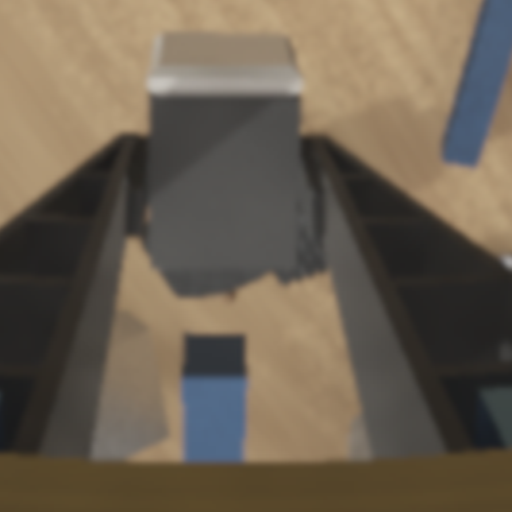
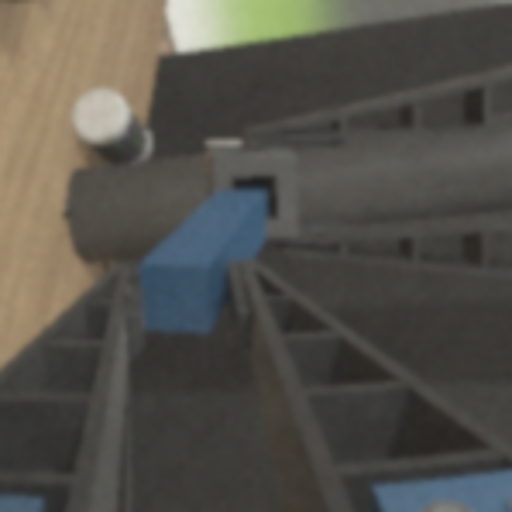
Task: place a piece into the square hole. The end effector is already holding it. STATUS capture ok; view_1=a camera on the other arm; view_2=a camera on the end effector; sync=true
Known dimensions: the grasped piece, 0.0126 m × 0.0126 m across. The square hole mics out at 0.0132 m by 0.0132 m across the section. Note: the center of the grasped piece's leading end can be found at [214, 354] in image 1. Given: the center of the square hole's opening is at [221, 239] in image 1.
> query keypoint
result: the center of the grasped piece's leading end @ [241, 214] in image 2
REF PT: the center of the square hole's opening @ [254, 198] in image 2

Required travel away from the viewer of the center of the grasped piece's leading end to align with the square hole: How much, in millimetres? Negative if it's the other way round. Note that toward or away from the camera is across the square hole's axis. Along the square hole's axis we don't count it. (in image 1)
-6.1
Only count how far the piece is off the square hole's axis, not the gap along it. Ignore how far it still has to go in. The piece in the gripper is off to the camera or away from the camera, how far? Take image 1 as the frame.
Away from the camera, 6.1 mm.
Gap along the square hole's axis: 28.4 mm
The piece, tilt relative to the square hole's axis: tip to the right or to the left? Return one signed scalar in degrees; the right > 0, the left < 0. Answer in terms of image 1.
0
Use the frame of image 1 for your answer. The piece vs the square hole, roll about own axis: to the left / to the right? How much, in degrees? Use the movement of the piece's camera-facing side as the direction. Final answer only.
0 degrees
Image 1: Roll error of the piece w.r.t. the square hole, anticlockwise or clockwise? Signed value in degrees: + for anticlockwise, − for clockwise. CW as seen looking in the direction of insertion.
0
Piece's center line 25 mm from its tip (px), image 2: [225, 234]
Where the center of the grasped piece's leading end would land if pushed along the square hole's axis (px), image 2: [234, 195]
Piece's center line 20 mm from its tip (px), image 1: [213, 420]
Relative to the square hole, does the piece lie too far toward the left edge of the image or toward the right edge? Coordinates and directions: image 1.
It lies too far toward the left edge.
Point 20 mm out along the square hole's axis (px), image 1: [220, 334]
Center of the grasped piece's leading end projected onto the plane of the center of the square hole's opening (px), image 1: [216, 225]
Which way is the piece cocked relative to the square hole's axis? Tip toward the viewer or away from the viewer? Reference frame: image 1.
Toward
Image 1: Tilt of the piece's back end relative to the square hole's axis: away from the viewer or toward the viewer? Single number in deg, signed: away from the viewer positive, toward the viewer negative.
+13
